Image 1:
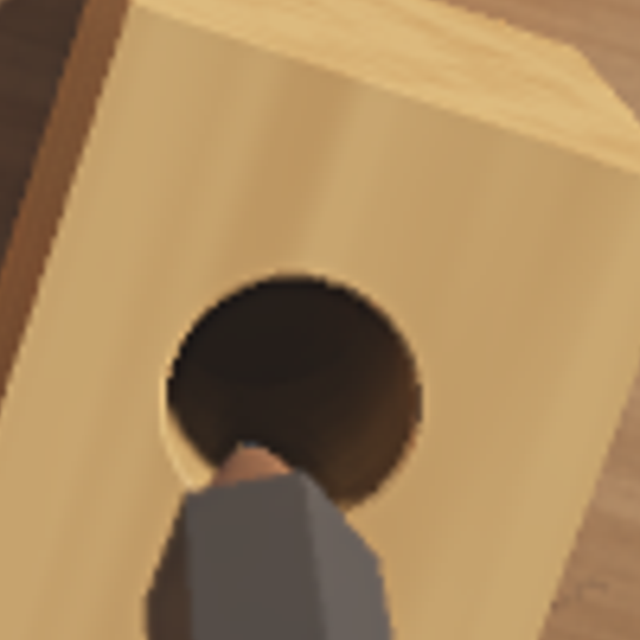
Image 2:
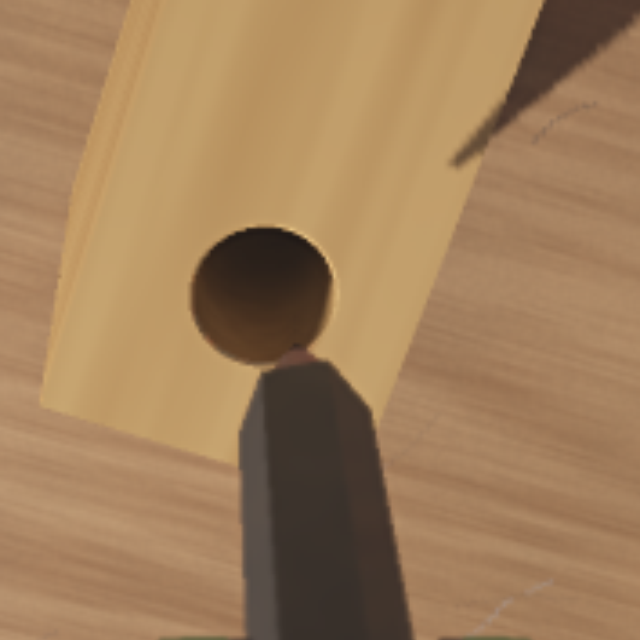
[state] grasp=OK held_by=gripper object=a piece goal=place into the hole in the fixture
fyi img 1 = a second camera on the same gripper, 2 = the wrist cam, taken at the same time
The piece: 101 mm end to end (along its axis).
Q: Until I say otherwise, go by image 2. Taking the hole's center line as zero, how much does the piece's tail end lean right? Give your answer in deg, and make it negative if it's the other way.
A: 1

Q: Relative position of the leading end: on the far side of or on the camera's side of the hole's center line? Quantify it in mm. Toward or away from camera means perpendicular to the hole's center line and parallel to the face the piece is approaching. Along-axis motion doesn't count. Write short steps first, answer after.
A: Leading end at [296, 350], hole at [264, 296]
Gap along the axis ≈ 10.8 mm
Pushed straight in, it lands at [293, 298]
Its miss has a component of 3.9 px away from the camera
Scale that way ≈ 12.33 px/mm
Offset = 3.9 / 12.33 = 0.3 mm
Answer: 0.3 mm to the far side

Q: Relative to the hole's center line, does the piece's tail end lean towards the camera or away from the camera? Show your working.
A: If it were straight, the piece would be seen about 22° from end-on
It's seen about 16° from end-on
Its tail end leans 22 - 16 = 6° towards the camera, so its leading end points away from the camera
Answer: Towards

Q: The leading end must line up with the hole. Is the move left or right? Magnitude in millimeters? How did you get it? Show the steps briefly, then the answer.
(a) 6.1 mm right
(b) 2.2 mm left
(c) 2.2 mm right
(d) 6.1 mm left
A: Leading end at [296, 350], hole at [264, 296]
Gap along the axis ≈ 10.8 mm
Pushed straight in, it lands at [293, 298]
Its miss has a component of 28.7 px right
Scale that way ≈ 12.95 px/mm
Offset = 28.7 / 12.95 = 2.2 mm
Answer: b
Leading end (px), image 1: [248, 450]
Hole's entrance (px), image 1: [290, 404]
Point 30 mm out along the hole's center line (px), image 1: [324, 557]
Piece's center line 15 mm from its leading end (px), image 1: [259, 563]
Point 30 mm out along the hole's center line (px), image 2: [271, 453]
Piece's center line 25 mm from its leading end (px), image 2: [308, 459]
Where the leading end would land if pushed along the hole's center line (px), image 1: [239, 401]
